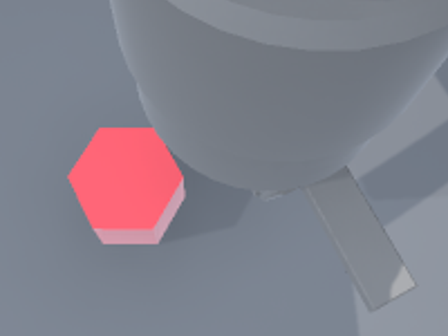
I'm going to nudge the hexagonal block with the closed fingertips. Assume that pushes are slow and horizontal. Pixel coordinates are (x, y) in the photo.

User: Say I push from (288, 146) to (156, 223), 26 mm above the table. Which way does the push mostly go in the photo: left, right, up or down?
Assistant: left

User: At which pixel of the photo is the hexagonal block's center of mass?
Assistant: (129, 187)

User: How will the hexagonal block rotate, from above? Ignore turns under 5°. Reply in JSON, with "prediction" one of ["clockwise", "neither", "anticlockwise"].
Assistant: {"prediction": "clockwise"}
